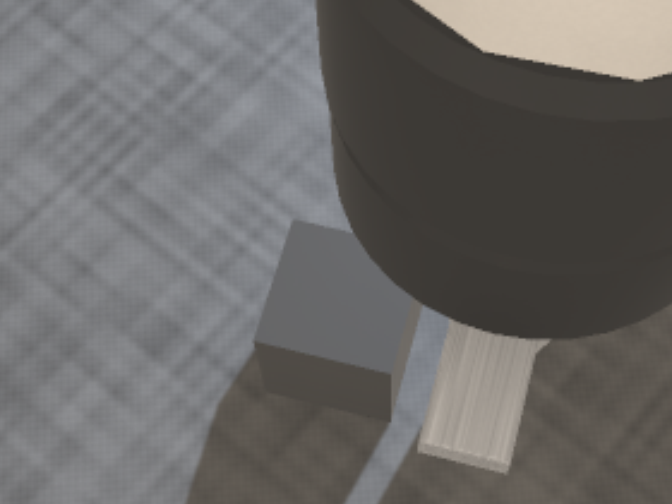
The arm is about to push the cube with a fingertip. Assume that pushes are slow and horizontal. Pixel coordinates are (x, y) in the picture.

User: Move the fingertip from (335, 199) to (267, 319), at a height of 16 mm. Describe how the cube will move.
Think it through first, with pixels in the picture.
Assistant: In the picture, it goes mostly down.
The center of mass is at (342, 323).
The push's line passes left of the center of mass.
Pushing down, left of the center of mass, turns it counterclockwise.
Answer: It slides, and turns counterclockwise by about 55° (seen from above).
